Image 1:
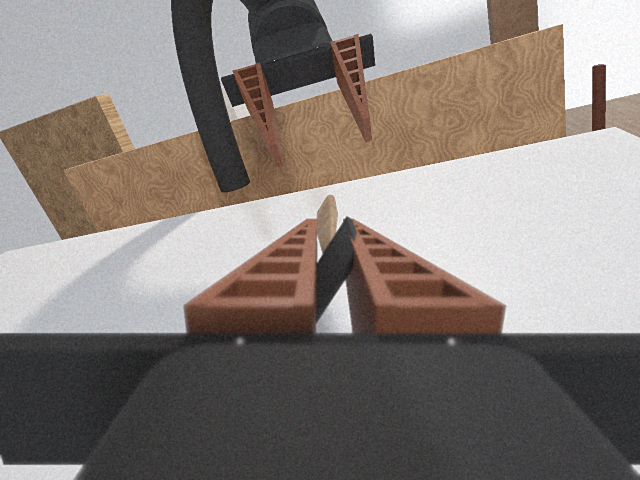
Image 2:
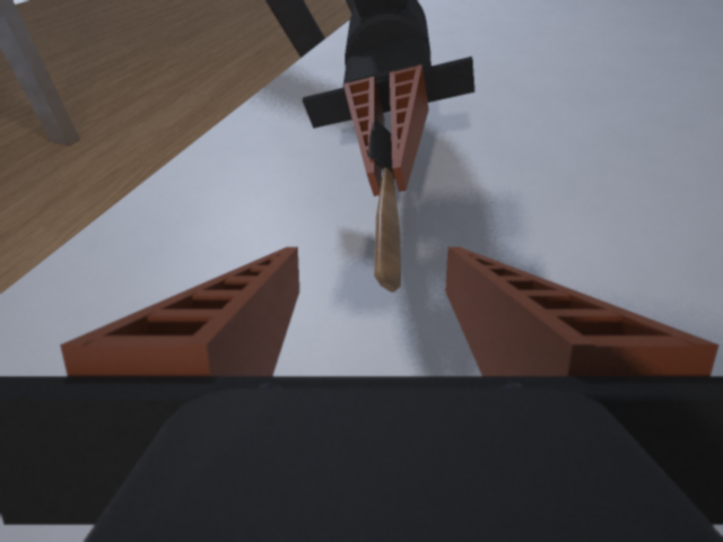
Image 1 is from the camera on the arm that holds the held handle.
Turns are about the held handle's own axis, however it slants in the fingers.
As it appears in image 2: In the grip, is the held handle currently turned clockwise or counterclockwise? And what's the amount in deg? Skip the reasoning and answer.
31 degrees counterclockwise

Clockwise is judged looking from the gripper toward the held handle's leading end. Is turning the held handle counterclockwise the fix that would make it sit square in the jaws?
Yes

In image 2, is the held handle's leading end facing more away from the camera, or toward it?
Toward

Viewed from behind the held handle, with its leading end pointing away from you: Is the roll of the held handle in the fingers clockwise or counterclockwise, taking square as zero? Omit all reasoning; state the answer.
Clockwise
